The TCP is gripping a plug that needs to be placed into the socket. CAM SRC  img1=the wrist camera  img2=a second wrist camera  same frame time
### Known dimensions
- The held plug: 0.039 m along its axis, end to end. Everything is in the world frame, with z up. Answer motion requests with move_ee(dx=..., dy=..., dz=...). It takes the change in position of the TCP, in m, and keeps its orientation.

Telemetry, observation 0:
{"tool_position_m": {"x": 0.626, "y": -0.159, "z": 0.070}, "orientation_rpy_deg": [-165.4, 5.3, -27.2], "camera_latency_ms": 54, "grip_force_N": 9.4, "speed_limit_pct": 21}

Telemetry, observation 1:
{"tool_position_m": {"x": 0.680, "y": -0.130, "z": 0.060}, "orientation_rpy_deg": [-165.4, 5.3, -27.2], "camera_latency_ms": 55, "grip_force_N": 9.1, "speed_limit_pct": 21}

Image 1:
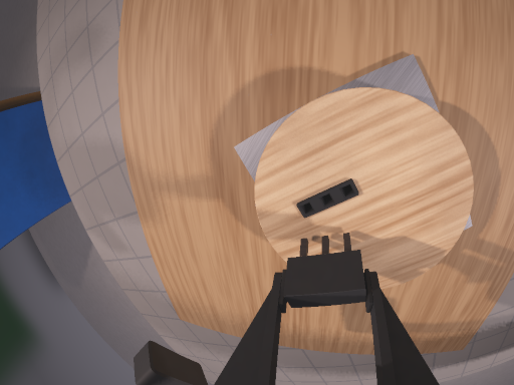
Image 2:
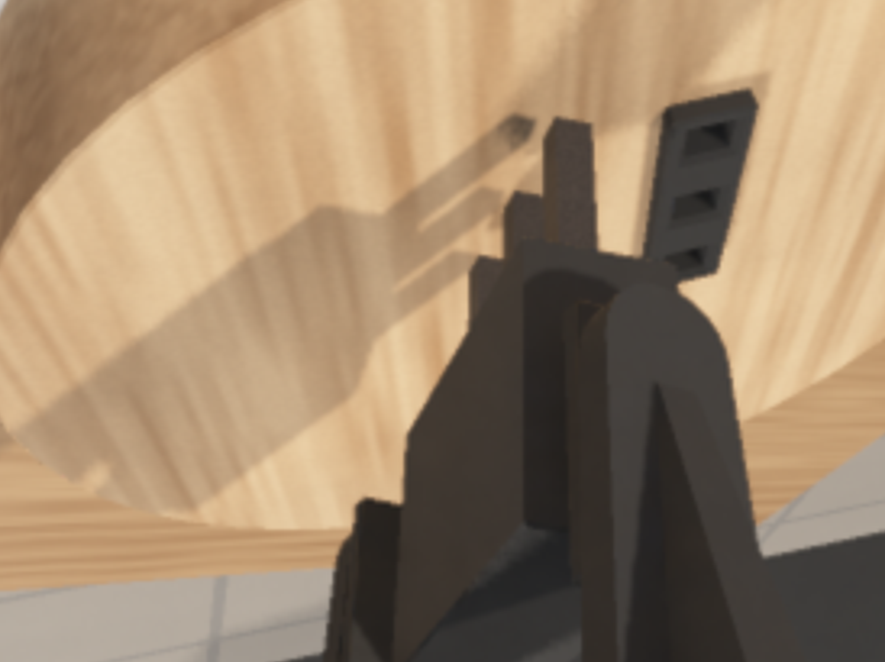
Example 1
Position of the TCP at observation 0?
{"x": 0.626, "y": -0.159, "z": 0.070}
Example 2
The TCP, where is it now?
{"x": 0.680, "y": -0.130, "z": 0.060}
